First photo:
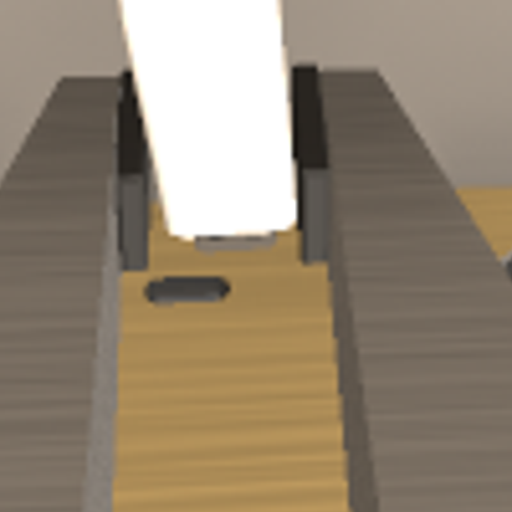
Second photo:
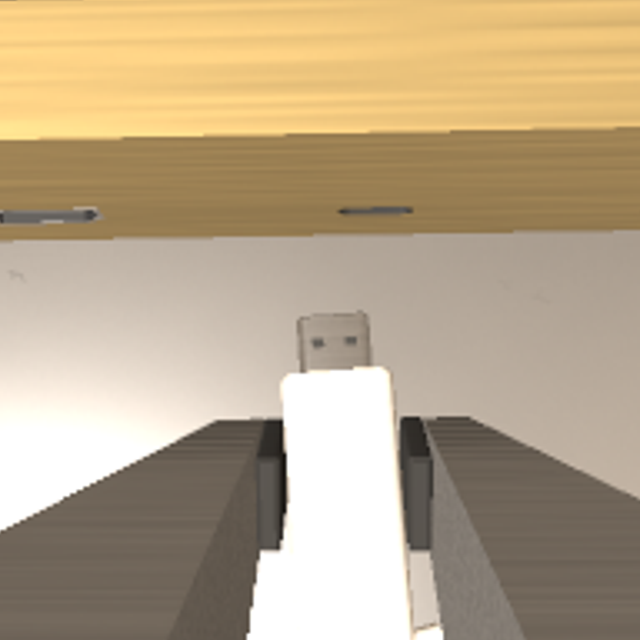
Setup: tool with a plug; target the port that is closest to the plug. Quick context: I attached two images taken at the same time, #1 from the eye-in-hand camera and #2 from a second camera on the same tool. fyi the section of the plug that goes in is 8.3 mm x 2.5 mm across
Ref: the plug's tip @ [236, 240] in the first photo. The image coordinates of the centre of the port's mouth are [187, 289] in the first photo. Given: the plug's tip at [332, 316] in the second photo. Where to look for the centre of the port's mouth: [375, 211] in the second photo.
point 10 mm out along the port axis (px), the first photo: [184, 238]
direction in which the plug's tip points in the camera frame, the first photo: [0.02, 0.57, 0.82]
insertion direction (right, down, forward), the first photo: [-0.04, 0.63, 0.77]
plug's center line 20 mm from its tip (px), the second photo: [345, 489]
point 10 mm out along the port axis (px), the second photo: [376, 294]
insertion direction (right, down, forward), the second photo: [-0.01, -0.99, 0.12]
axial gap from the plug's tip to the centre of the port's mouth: 13.0 mm
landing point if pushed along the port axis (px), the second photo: [331, 206]
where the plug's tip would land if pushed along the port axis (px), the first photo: [237, 307]
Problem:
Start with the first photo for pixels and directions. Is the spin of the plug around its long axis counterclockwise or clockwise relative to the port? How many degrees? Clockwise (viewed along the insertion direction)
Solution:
1 degree clockwise
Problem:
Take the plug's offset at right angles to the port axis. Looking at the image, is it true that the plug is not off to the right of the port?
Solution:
No
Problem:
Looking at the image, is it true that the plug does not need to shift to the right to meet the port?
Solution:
Yes
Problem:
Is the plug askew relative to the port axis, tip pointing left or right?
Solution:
right
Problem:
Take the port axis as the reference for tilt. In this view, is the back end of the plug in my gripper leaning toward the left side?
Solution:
Yes
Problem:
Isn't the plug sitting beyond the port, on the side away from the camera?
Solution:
No
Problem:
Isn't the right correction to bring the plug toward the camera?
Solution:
No
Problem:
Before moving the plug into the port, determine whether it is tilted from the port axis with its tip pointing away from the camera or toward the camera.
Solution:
away
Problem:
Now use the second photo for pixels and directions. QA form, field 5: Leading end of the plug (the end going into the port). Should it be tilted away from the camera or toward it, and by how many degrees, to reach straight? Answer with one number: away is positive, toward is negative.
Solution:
-4°
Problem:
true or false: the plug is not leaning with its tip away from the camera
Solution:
false
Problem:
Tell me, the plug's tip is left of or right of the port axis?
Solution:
left
